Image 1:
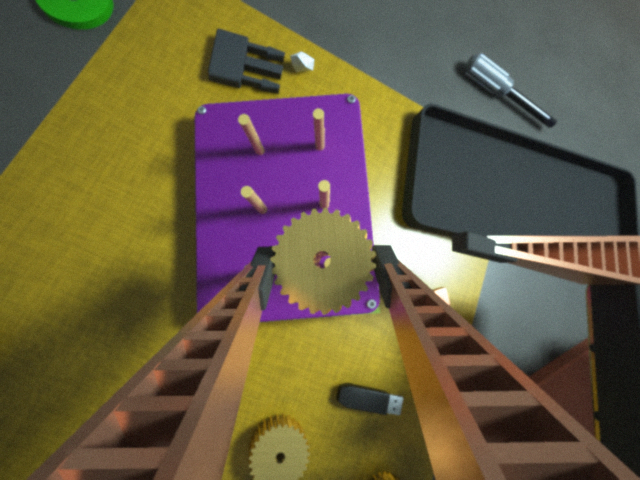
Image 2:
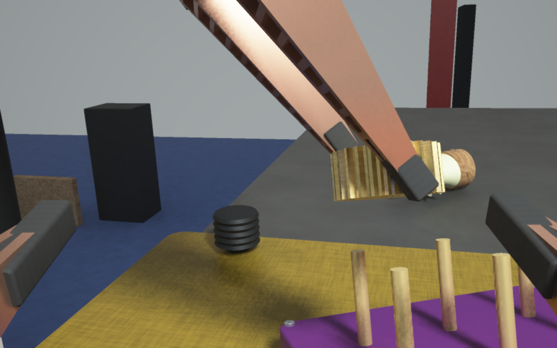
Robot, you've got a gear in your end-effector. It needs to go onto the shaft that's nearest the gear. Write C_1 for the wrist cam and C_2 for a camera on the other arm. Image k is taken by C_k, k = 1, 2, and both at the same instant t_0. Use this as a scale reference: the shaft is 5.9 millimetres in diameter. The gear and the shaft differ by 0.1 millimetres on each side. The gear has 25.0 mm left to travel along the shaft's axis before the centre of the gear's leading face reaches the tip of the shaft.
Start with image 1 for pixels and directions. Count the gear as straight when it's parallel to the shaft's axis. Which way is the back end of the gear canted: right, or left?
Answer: It's canted left.

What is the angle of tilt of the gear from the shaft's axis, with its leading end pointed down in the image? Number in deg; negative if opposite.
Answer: 2

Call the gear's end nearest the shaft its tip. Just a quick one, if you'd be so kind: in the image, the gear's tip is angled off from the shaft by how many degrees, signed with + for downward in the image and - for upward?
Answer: +2°

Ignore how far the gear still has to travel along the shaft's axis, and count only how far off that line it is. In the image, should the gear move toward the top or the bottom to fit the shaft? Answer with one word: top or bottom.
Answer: top

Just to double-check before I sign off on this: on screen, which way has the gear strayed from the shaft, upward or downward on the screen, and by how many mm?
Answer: Downward, 0.9 mm
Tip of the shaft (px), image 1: [330, 263]
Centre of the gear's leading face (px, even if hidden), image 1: [327, 263]
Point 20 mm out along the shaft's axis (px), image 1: [331, 261]
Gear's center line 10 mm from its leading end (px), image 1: [324, 261]
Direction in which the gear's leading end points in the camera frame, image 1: [0.12, 0.18, 0.98]
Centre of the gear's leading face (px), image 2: [388, 196]
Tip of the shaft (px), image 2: [399, 269]
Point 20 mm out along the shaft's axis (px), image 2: [394, 211]
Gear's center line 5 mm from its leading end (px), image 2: [387, 182]
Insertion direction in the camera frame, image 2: [0.09, 1.00, 0.03]
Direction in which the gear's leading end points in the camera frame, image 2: [0.07, 0.99, -0.09]
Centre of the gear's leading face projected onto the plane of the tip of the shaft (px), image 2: [394, 268]
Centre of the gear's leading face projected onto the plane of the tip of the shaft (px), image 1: [326, 265]
